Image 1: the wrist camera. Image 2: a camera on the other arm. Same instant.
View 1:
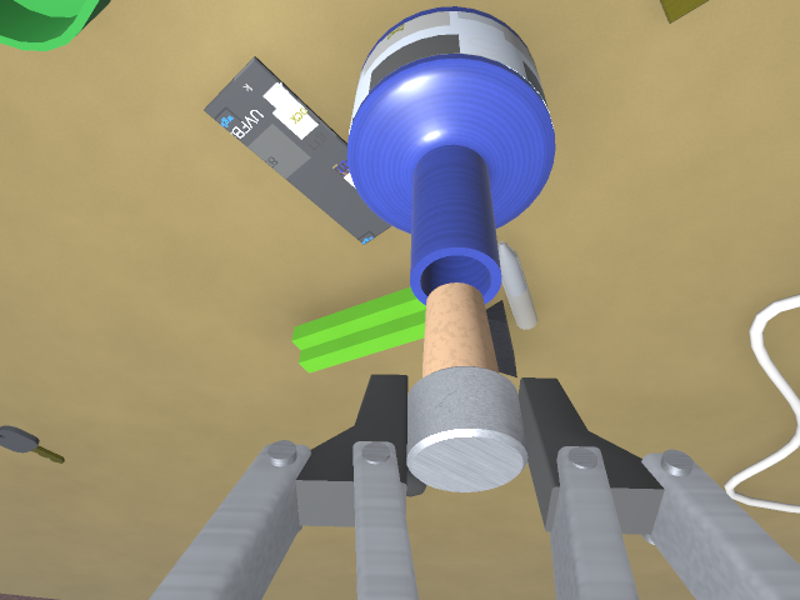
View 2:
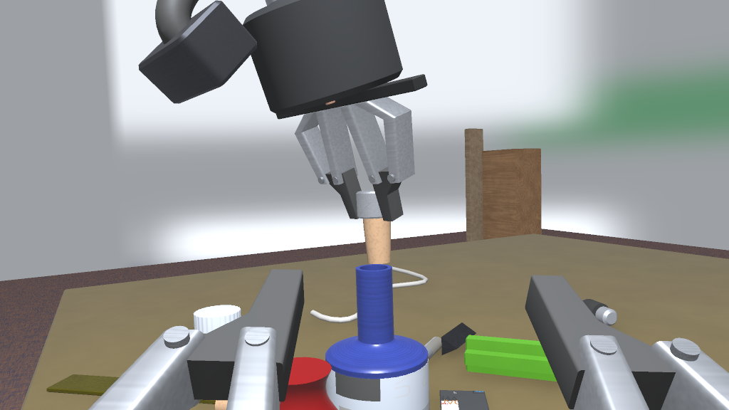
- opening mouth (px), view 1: (455, 281)
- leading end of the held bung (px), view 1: (455, 303)
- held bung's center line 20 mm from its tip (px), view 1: (459, 369)
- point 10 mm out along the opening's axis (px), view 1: (457, 312)
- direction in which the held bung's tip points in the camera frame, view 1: [0.01, -0.71, 0.71]
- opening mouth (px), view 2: (373, 267)
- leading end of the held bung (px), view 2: (379, 262)
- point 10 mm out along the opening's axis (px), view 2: (373, 251)
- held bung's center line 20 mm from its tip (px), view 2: (377, 229)
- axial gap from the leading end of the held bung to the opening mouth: 2.7 mm
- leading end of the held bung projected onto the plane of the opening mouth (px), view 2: (379, 266)
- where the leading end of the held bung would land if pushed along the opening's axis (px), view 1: (454, 295)

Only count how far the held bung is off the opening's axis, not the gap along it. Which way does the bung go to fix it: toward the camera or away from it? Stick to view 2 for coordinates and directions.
Toward the camera, 3.2 mm.

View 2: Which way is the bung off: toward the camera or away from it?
Away from the camera, 3.2 mm.

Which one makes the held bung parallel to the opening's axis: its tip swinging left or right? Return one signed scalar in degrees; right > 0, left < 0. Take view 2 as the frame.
-2

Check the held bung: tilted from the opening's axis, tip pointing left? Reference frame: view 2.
no
